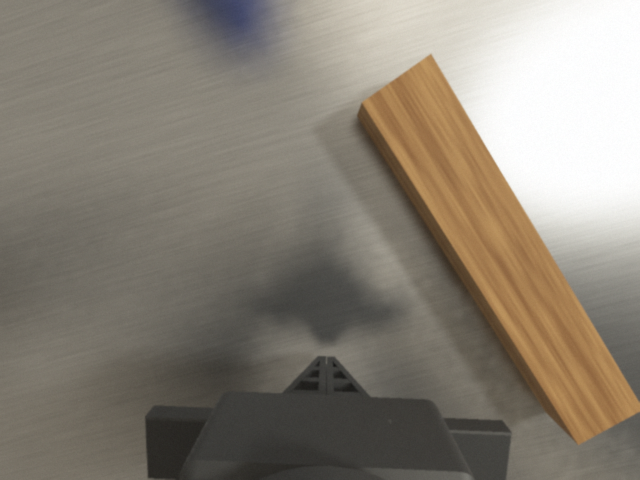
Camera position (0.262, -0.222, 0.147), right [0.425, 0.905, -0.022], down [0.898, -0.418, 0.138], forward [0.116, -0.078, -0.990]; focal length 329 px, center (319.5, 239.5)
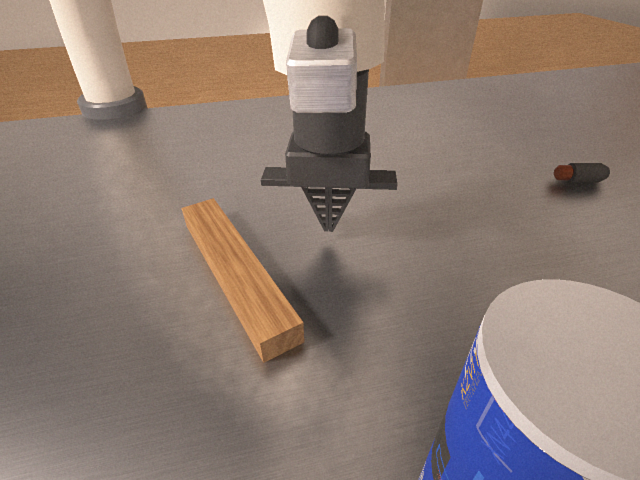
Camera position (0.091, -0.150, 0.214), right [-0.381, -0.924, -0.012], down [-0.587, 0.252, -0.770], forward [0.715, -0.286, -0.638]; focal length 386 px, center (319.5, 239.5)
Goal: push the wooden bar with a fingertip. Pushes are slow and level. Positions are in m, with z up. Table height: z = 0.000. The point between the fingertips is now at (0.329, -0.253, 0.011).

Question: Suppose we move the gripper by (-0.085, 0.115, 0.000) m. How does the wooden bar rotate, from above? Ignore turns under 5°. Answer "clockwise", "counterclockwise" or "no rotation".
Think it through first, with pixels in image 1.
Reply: The push goes from (326, 361) to (504, 54).
In image 1, it goes mostly up.
The center of mass is at (496, 259).
The push's line passes left of the center of mass.
Pushing up, left of the center of mass, turns it clockwise.
Answer: clockwise

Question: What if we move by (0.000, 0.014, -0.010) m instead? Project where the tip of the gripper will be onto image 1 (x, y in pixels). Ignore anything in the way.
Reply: (354, 338)

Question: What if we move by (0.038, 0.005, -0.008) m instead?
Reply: (369, 417)
